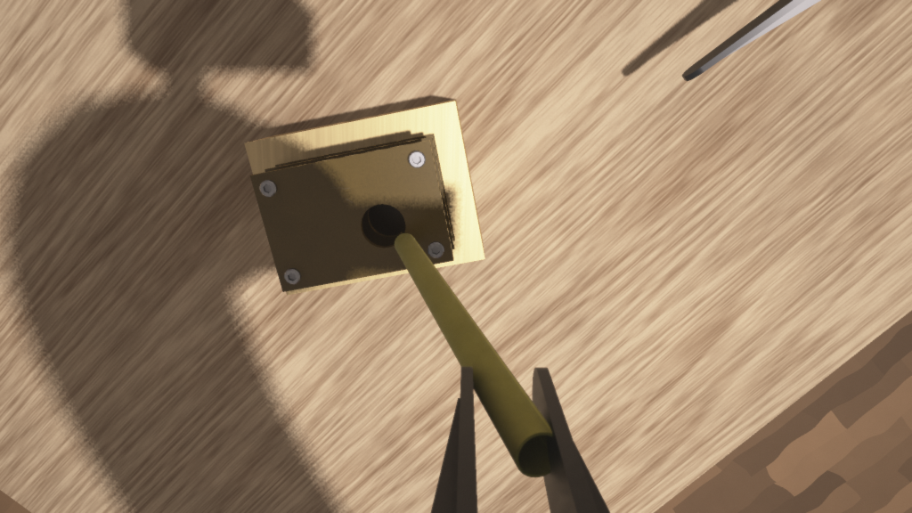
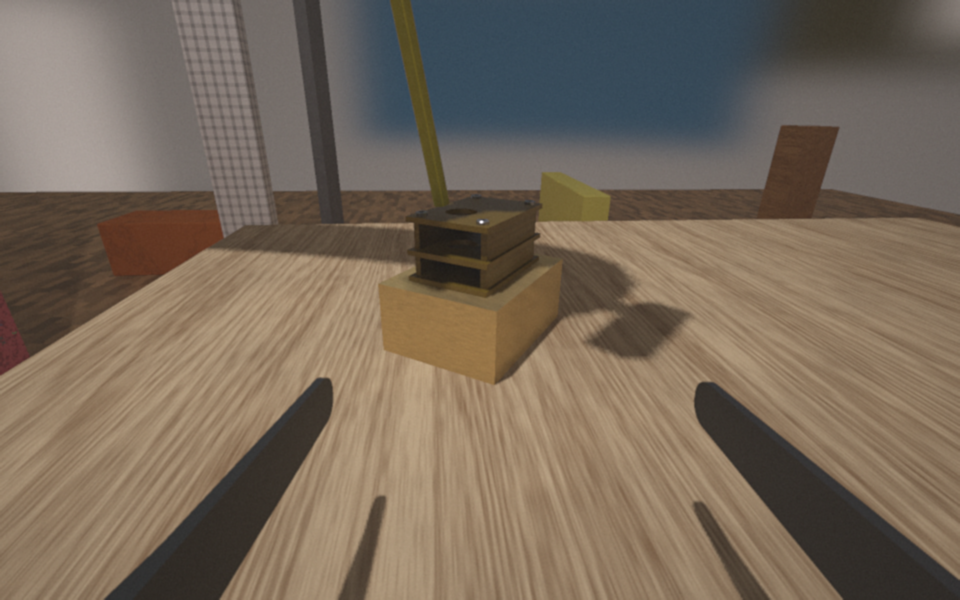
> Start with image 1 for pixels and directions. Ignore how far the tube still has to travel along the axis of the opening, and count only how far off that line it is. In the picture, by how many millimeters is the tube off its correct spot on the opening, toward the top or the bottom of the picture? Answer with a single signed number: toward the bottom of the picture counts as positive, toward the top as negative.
+5.4 mm
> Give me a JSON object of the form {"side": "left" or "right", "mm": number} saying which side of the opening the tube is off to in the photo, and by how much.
{"side": "right", "mm": 8.2}
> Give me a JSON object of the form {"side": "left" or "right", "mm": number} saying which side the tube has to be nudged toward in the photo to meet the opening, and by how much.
{"side": "left", "mm": 8.2}
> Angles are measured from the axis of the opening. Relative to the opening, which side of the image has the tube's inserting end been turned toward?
Left
